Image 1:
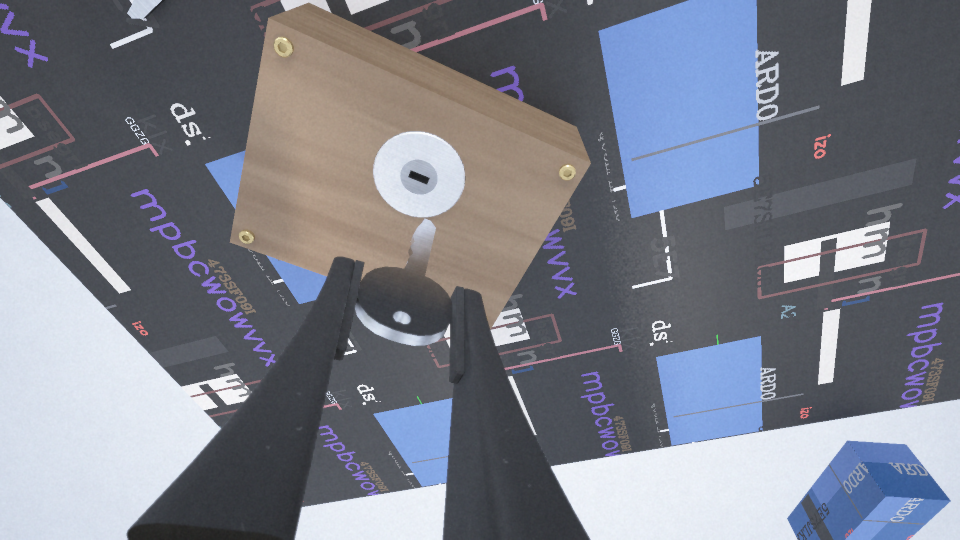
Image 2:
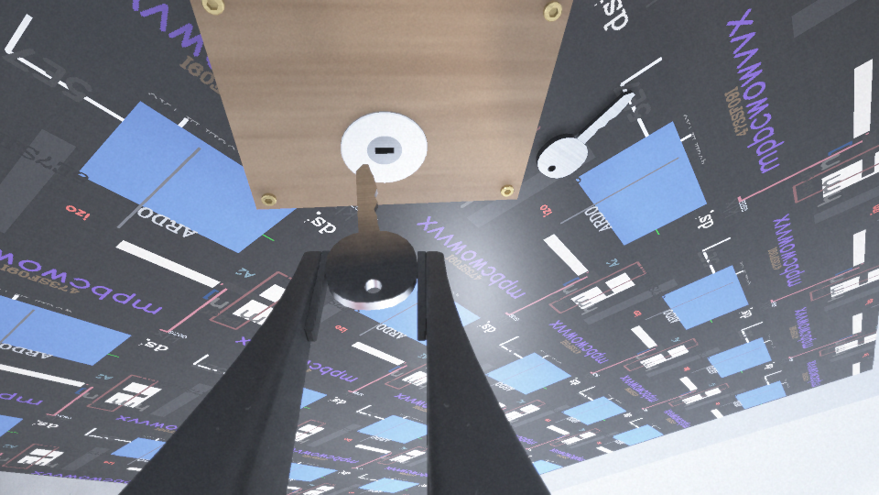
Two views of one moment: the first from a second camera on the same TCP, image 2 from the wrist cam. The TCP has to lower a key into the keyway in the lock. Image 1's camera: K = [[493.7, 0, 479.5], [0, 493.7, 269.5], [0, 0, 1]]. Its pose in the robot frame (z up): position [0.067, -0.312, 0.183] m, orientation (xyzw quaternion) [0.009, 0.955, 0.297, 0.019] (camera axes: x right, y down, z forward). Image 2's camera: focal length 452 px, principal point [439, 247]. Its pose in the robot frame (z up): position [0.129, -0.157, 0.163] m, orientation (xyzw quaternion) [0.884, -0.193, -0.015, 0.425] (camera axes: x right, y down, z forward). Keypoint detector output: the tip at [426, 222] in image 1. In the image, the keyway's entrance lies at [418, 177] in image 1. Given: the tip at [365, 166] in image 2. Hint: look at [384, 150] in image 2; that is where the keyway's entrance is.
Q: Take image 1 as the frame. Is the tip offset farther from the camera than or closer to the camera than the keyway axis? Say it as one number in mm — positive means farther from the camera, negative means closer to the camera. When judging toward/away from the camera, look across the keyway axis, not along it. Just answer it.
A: 6.4
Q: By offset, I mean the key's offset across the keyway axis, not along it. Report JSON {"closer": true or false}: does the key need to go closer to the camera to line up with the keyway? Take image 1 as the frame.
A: {"closer": true}
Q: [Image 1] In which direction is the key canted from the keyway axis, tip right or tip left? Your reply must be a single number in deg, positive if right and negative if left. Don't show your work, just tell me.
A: 1
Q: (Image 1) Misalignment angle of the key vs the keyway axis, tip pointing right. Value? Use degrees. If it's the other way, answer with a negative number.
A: 1
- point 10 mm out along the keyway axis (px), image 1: [414, 191]
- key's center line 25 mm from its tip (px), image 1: [414, 268]
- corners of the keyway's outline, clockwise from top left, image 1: [410, 170], [429, 177], [427, 184], [408, 177]
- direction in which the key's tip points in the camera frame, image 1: [0.04, -0.56, 0.83]
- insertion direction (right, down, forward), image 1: [0.03, -0.57, 0.82]
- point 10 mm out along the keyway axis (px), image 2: [386, 169]
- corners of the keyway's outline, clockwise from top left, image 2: [375, 147], [394, 147], [394, 153], [375, 153]
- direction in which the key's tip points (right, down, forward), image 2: [-0.15, -0.76, 0.64]
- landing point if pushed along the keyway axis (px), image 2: [364, 137]
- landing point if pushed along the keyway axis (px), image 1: [432, 199]
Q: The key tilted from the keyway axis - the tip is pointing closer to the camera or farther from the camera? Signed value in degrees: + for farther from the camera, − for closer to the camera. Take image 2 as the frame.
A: 0
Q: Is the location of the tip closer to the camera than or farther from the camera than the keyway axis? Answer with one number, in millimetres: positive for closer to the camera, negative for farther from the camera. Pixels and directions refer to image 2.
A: 5.9
